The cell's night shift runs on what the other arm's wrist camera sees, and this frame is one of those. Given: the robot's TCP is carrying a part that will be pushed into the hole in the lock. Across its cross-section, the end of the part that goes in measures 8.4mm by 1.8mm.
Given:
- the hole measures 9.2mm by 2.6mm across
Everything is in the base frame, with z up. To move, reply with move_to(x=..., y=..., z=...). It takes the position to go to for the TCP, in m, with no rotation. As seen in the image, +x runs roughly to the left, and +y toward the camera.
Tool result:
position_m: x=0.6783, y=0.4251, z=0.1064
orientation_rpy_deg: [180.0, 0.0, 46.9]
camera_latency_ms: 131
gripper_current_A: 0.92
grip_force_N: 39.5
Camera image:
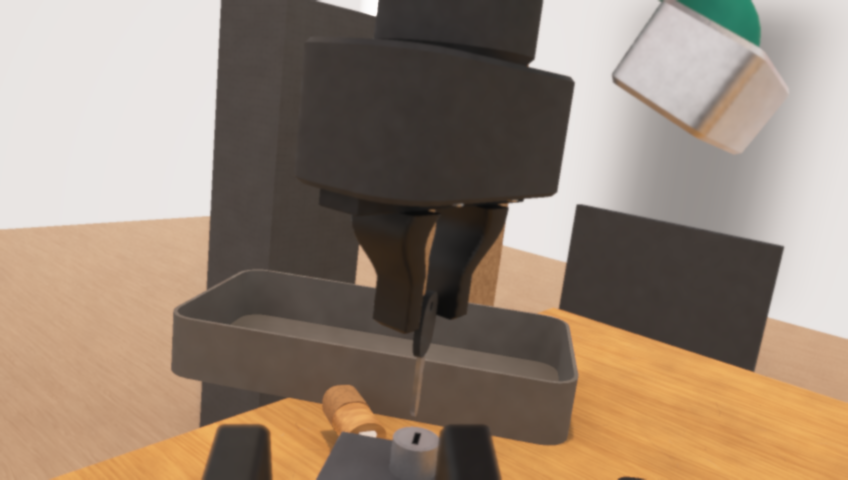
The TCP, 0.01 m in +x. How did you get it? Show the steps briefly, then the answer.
Now at x=0.6783, y=0.4251, z=0.1064
Move by x=0.0100, y=0.0000, z=0.0000
x: 0.6783 + 0.0100 = 0.6883
y: 0.4251 + 0.0000 = 0.4251
z: 0.1064 + 0.0000 = 0.1064
Answer: move_to(x=0.6883, y=0.4251, z=0.1064)
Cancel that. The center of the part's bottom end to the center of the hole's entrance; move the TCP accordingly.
move_to(x=0.6768, y=0.4300, z=0.0990)
